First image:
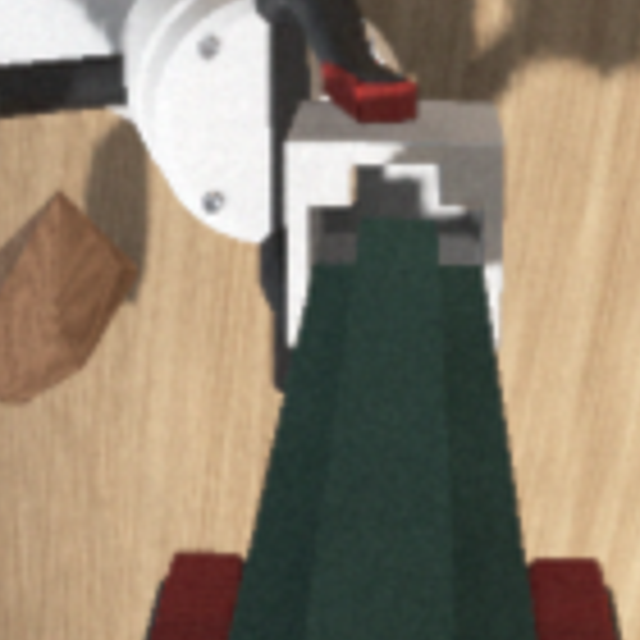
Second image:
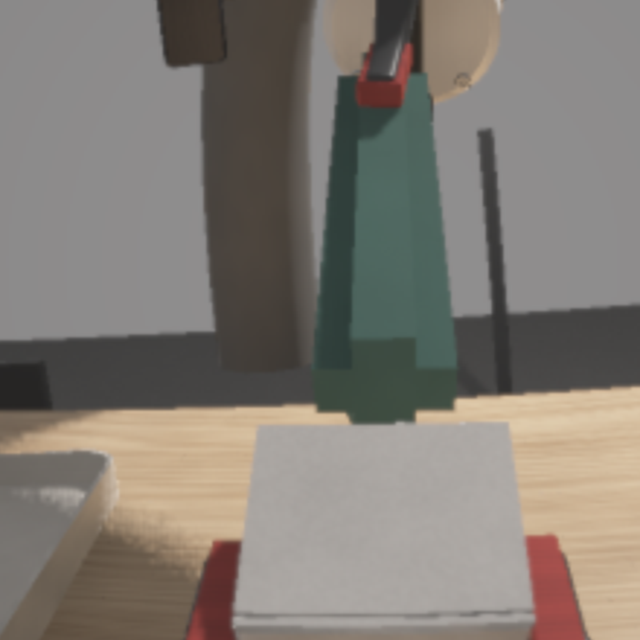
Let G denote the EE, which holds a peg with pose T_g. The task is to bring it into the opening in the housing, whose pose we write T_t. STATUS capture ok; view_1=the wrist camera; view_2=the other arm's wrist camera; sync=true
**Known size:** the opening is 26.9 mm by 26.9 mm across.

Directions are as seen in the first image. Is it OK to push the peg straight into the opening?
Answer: Yes. It's lined up and straight, so push it straight in.
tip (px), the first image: (397, 299)
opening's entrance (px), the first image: (394, 248)
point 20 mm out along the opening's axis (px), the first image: (392, 291)
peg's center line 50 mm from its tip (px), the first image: (391, 458)
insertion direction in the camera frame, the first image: [0.03, -0.20, 0.98]
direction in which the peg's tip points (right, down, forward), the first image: [0.03, -0.20, 0.98]
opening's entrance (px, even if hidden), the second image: (385, 499)
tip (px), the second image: (385, 391)
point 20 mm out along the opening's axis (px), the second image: (384, 403)
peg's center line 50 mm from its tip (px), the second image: (383, 222)
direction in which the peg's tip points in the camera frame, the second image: [0.00, 0.60, -0.80]
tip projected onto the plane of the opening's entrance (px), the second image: (385, 502)
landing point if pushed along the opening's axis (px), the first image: (399, 248)
